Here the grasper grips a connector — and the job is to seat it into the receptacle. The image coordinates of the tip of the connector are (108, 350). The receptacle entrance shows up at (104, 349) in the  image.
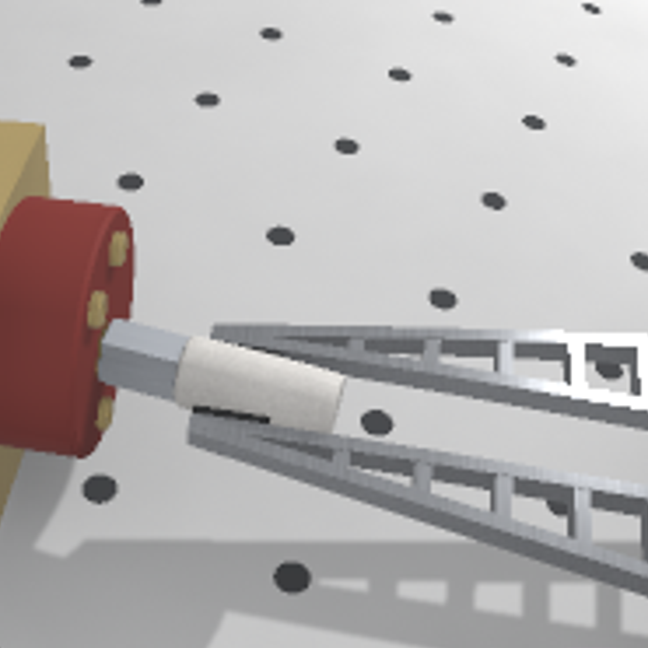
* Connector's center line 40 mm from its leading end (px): (314, 405)
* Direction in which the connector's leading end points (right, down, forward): [-0.95, -0.27, 0.15]
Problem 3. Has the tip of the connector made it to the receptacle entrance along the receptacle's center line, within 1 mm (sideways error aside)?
Yes
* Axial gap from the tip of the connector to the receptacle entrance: 0.9 mm
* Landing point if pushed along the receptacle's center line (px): (103, 350)
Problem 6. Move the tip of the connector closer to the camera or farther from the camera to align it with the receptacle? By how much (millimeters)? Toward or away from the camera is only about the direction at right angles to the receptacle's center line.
Hard to tell from this view: somewhere between 13.0 mm closer and 2.0 mm farther. A closer look or another angle would help.
